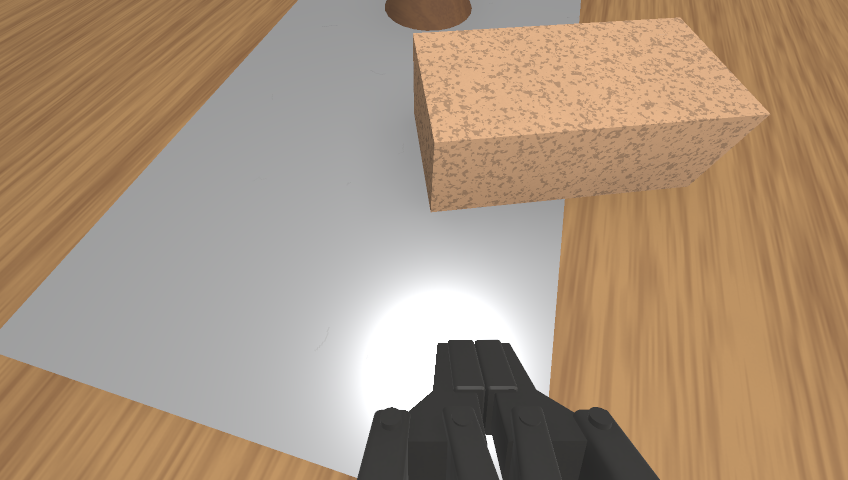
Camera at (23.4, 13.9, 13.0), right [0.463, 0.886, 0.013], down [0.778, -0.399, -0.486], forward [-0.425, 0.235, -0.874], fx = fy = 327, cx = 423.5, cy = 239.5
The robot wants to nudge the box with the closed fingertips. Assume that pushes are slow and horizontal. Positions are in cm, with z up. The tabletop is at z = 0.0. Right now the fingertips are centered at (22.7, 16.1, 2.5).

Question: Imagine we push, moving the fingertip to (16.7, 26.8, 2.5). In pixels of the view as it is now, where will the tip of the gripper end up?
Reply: (602, 125)

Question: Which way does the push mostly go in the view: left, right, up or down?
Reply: up

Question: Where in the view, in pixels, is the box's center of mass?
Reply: (556, 113)

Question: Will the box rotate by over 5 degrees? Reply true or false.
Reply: true
